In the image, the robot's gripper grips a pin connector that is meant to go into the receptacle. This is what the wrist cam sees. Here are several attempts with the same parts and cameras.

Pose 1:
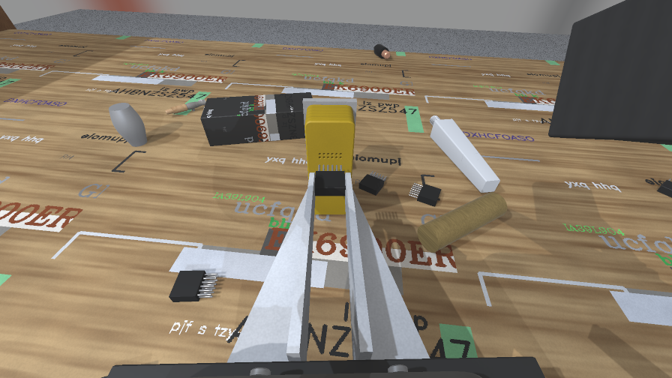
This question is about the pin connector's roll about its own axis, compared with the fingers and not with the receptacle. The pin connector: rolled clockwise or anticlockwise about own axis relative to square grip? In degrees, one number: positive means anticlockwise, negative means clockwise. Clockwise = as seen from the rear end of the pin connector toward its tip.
0
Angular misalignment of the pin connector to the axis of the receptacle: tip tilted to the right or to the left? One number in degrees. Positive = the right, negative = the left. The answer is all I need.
0
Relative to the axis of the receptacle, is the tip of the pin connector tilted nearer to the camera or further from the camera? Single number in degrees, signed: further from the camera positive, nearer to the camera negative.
1
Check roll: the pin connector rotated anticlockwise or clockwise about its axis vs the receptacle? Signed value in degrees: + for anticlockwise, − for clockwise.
0
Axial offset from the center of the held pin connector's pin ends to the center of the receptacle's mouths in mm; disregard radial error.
9.3 mm

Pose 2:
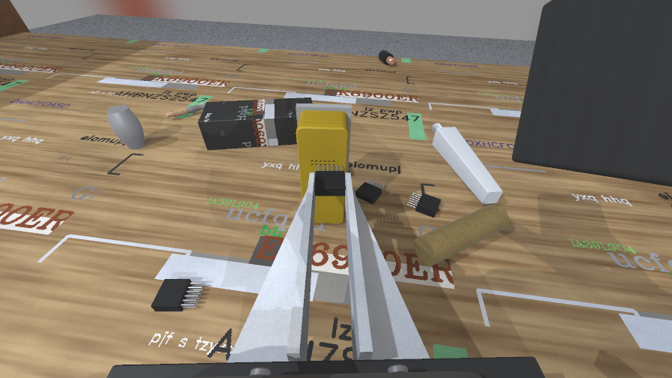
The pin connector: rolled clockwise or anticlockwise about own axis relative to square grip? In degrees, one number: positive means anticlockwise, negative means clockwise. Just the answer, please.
0
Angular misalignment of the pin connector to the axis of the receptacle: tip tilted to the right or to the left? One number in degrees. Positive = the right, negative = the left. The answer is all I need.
-2
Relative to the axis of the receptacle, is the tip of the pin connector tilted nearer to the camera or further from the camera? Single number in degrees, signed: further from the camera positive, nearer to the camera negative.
0
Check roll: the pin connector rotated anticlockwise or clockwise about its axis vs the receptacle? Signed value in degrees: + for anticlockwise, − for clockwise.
0
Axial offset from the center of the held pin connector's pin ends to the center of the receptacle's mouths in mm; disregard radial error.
1.4 mm

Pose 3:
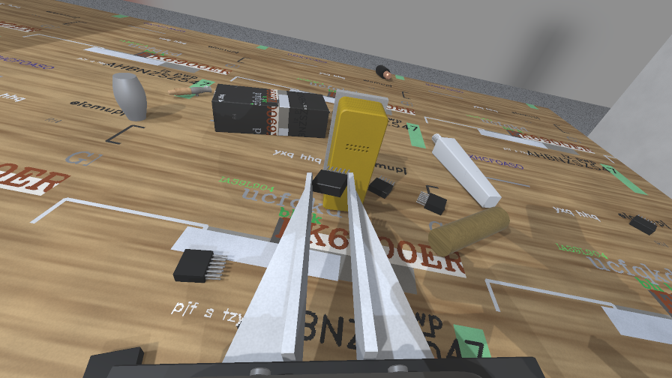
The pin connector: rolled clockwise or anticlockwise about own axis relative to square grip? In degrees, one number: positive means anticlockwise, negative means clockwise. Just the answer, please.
-1
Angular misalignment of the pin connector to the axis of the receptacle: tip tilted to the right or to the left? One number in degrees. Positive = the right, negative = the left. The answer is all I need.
19
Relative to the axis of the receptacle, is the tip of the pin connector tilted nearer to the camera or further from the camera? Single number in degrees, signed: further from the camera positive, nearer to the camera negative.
7
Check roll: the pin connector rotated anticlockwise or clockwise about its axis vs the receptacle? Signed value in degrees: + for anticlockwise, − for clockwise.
9
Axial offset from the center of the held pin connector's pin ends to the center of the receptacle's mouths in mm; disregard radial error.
13.1 mm

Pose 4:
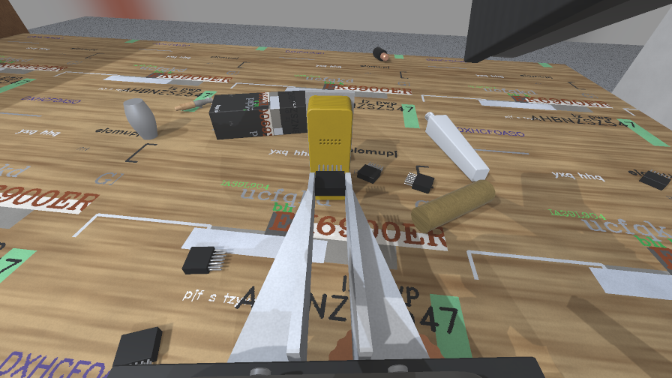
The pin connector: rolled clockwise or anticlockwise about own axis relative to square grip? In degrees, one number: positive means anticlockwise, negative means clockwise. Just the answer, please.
0
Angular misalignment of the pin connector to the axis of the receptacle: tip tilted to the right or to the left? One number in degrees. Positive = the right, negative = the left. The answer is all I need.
0
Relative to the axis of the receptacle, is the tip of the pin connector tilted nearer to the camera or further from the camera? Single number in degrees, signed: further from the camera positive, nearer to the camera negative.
0
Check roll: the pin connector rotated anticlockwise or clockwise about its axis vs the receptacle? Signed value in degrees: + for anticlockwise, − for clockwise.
0
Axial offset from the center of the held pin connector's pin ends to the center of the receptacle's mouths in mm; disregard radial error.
27.9 mm

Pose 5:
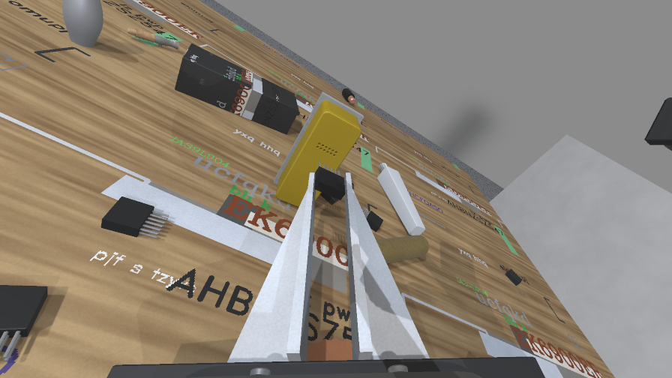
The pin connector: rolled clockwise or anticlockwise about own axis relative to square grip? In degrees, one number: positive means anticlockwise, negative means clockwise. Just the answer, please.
-30
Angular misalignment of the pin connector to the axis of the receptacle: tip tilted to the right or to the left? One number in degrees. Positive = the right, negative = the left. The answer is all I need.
0
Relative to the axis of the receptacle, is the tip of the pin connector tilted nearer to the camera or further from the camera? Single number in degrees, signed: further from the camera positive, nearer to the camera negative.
0
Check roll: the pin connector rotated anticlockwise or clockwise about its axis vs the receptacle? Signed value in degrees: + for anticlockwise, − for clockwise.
0
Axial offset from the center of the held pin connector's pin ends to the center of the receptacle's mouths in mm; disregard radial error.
23.5 mm
